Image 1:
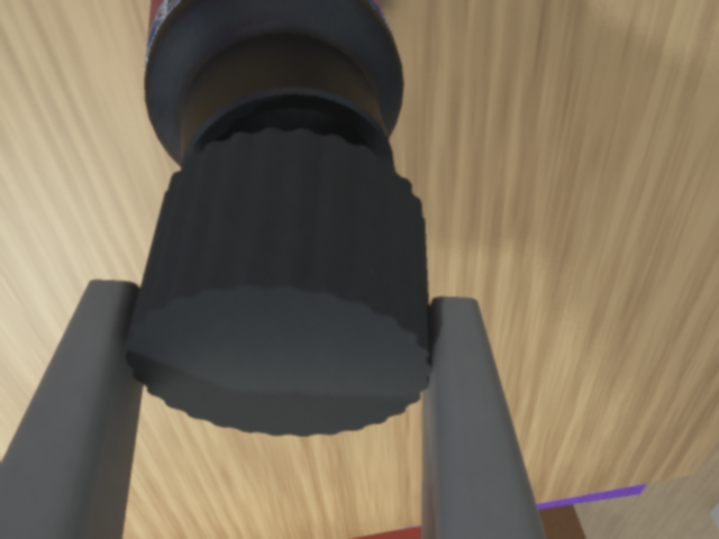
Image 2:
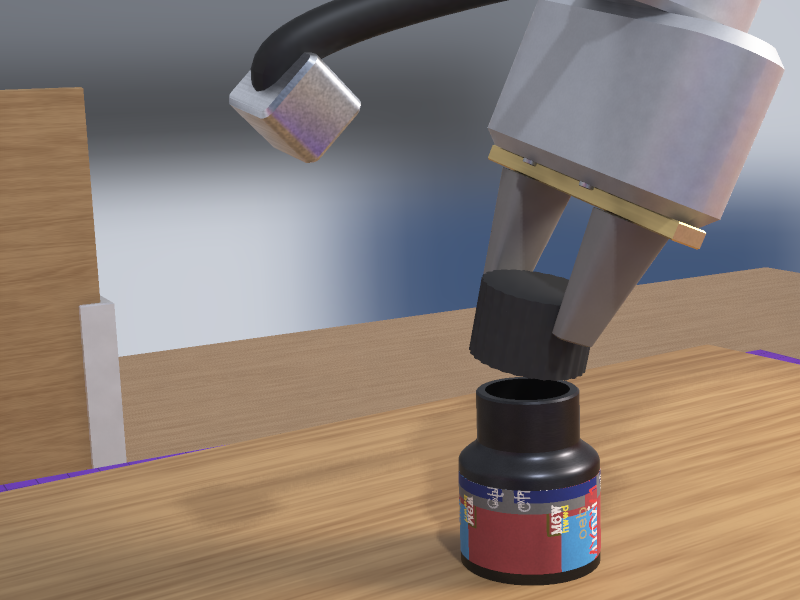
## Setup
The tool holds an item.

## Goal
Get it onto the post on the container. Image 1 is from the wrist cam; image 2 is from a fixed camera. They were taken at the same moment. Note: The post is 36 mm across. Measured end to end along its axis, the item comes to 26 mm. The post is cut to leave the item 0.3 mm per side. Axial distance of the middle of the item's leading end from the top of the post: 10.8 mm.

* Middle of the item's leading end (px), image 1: (295, 227)
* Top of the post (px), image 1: (290, 183)
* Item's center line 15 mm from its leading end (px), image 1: (287, 305)
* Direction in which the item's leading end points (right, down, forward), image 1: [0.02, -0.80, 0.61]
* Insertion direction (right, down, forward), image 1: [-0.16, -0.71, 0.68]
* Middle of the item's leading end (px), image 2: (527, 358)
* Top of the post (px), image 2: (527, 388)
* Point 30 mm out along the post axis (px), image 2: (525, 304)
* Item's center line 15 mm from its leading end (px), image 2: (534, 317)
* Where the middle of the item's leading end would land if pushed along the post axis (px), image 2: (527, 389)
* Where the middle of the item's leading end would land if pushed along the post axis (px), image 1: (288, 183)
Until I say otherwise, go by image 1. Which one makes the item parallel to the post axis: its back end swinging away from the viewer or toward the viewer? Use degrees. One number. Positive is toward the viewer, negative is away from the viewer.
6
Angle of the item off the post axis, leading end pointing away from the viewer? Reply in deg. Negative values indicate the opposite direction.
-6
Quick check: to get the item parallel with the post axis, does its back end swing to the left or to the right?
Right
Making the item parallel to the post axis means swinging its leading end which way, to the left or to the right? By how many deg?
11° left
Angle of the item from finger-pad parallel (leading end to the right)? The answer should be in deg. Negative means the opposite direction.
0
